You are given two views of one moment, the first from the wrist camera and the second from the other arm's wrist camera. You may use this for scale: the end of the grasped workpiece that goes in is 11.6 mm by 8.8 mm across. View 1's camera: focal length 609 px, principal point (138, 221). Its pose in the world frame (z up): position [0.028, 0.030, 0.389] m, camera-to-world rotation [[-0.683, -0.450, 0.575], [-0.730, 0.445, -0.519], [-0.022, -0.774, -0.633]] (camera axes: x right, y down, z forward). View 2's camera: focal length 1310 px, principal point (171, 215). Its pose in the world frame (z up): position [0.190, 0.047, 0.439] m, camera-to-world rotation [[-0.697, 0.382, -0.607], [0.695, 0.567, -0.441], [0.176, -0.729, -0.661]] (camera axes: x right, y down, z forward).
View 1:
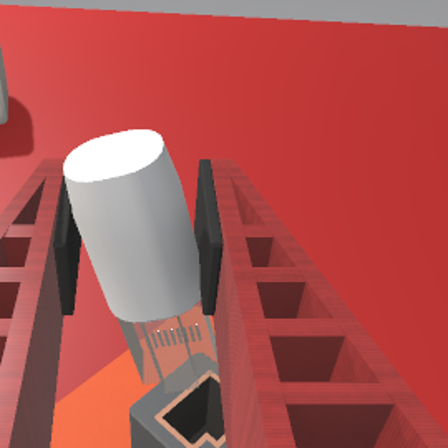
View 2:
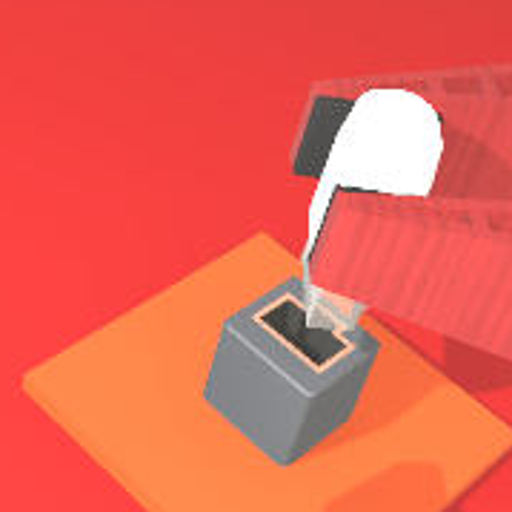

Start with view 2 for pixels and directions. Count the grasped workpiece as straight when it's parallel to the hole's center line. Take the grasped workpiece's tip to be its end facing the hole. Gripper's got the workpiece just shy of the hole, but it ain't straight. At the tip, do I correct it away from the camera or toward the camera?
Toward

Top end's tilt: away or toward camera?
toward

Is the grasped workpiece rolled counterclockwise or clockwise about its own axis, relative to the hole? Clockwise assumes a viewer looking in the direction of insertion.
Clockwise

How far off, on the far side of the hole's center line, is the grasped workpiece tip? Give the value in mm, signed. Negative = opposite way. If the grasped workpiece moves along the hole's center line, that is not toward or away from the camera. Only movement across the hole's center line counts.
-4
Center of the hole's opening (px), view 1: (201, 408)
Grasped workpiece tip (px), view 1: (180, 362)
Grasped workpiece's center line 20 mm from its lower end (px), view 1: (148, 265)
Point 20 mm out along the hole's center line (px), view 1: (207, 328)
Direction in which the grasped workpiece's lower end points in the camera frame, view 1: [0.25, 0.78, 0.57]
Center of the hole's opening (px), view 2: (303, 332)
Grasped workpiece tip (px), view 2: (326, 293)
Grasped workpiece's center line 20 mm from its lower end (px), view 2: (361, 213)
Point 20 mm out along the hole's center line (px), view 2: (338, 235)
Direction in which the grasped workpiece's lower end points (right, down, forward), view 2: [-0.12, 0.56, 0.82]
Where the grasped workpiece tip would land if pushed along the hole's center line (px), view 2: (305, 351)
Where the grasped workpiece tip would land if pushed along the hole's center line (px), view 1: (178, 408)

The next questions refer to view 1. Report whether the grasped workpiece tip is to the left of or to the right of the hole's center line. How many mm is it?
4 mm left

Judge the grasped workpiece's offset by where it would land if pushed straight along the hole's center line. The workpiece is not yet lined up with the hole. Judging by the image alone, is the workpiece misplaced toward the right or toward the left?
Toward the left
